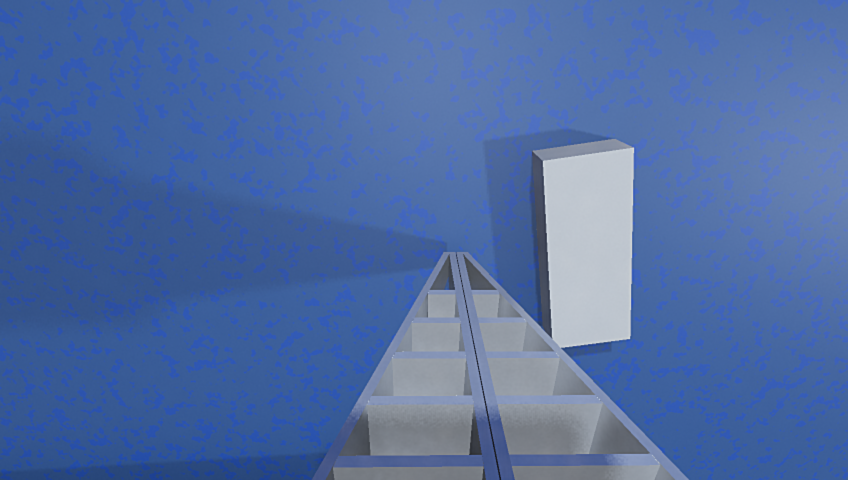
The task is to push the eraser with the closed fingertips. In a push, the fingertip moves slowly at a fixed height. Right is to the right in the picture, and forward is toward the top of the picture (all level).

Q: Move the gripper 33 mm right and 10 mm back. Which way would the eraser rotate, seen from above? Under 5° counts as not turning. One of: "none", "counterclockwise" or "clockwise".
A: counterclockwise

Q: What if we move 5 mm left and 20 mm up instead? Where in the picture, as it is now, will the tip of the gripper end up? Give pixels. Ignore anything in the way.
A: (436, 301)
